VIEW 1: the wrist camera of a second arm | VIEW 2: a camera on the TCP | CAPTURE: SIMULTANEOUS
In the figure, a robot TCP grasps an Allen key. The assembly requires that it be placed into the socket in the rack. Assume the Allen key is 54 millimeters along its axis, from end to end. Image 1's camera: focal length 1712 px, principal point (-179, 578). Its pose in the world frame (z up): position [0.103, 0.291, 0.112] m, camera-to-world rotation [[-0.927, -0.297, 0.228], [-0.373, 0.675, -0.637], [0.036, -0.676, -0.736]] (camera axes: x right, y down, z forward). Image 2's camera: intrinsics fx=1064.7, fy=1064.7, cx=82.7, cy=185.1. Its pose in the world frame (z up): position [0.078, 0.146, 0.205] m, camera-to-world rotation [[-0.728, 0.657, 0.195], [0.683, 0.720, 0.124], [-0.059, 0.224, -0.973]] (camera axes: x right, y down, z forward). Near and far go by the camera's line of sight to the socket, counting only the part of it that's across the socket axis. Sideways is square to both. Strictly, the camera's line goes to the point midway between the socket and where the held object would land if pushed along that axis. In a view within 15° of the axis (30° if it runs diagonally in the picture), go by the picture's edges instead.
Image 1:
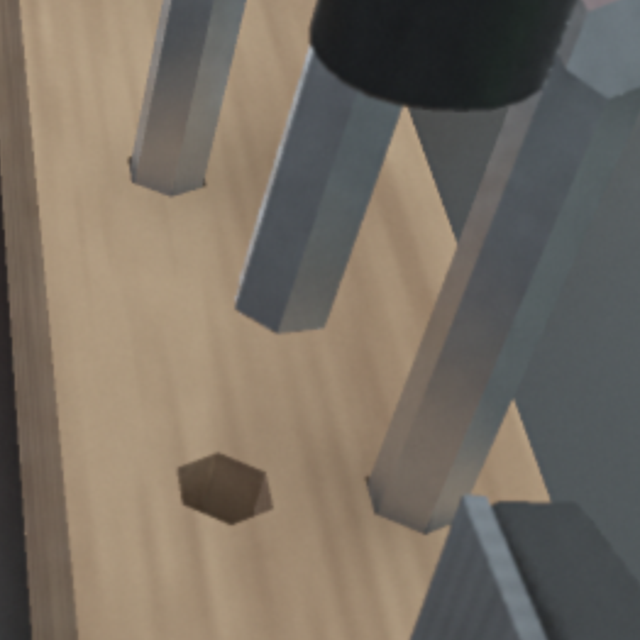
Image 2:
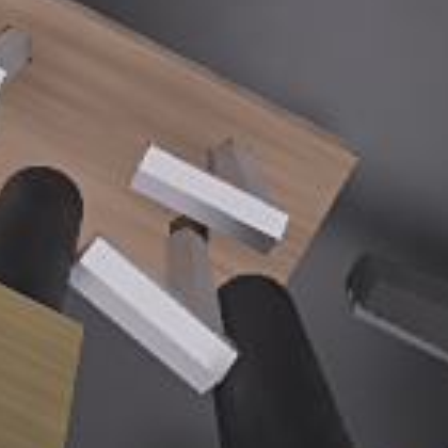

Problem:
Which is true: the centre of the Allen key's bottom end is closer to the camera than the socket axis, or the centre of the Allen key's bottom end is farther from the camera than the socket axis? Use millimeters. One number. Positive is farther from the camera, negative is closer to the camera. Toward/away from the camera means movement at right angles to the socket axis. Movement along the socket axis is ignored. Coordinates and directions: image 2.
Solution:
-2.0

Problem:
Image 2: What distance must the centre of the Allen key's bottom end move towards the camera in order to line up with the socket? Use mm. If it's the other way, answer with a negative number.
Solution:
-2.0
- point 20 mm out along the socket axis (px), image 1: (284, 283)
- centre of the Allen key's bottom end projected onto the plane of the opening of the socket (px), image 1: (232, 469)
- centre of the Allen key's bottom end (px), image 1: (279, 308)
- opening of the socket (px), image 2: (190, 232)
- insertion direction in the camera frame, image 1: [-0.04, 0.68, 0.74]

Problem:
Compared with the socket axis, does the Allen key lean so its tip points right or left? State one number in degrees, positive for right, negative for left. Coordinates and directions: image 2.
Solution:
0

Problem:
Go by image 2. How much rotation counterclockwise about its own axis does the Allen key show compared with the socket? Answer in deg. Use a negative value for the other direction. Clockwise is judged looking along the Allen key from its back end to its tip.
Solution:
-13

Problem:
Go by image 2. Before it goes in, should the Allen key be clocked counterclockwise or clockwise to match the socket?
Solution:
counterclockwise

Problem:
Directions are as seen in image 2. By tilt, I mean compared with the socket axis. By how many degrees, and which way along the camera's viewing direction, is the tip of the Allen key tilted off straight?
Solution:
3° away from the camera

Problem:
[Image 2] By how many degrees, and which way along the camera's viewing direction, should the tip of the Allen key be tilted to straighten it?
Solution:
3° toward the camera

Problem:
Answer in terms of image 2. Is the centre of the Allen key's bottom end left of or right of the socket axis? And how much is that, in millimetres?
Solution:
left, 1.2 mm
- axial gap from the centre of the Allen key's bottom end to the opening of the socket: 16.1 mm
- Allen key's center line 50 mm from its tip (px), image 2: (195, 347)
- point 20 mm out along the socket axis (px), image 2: (194, 265)
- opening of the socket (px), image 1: (224, 488)
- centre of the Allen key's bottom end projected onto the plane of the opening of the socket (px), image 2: (181, 223)
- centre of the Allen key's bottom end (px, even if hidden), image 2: (184, 248)
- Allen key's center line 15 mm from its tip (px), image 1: (339, 124)

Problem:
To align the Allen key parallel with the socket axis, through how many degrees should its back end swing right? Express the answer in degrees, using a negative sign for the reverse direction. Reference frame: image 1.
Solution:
-1
